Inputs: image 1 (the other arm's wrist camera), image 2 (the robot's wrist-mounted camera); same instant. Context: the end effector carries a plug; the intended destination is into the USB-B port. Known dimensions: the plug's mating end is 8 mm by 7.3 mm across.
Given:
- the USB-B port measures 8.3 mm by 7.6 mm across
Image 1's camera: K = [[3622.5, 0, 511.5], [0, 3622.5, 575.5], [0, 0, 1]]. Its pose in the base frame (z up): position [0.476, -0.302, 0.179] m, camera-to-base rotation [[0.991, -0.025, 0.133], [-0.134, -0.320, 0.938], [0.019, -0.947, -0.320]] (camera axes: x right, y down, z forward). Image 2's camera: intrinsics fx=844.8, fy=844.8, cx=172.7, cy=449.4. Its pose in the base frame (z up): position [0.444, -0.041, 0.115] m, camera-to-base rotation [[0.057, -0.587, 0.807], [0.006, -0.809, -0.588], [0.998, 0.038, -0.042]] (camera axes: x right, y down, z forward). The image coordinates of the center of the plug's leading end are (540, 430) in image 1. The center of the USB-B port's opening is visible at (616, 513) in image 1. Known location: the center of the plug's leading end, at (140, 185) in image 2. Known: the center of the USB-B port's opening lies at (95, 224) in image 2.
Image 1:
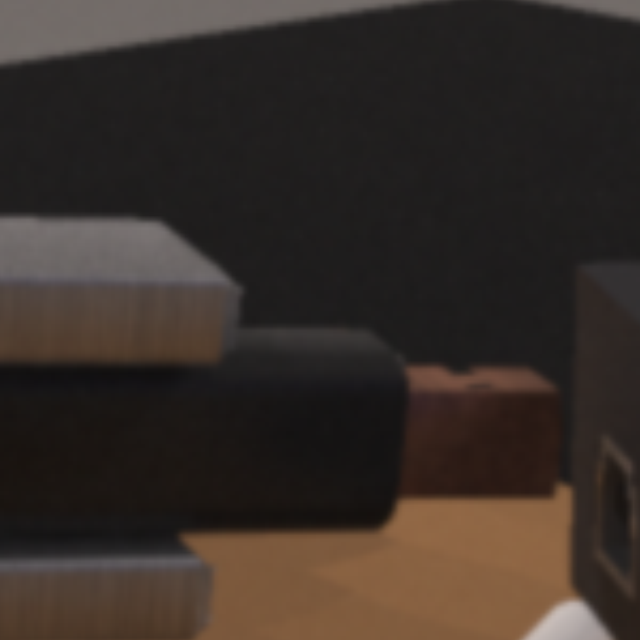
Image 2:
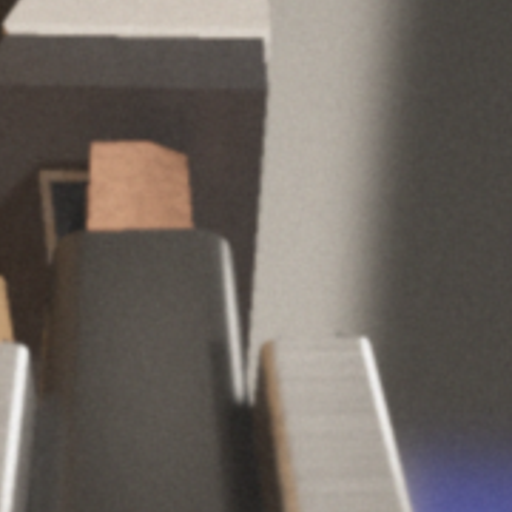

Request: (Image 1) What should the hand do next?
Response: Tilt the plug's tail end 2° down in the image and 11° farther from the camera, pivoting on its tip. Shift the plug 6.0 mm down in the image and 4.0 mm closer to the camera. Then push it straight in.
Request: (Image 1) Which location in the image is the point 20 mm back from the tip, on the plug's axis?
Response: (267, 431)
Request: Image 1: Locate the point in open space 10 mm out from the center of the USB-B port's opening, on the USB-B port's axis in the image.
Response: (473, 521)
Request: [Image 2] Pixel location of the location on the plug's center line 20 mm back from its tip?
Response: (143, 360)
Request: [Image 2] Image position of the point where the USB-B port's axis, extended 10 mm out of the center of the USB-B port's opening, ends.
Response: (80, 282)
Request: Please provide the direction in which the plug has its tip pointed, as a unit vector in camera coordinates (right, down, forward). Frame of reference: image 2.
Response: [-0.04, -0.78, 0.63]
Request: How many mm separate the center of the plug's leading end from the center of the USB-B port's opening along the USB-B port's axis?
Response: 4.0 mm
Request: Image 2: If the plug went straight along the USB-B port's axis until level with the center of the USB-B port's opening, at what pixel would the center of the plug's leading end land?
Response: (144, 165)
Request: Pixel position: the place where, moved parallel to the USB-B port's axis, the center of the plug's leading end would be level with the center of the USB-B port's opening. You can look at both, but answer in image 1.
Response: (596, 427)
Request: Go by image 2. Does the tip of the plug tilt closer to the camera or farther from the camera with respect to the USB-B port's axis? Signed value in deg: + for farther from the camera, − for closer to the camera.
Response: -8
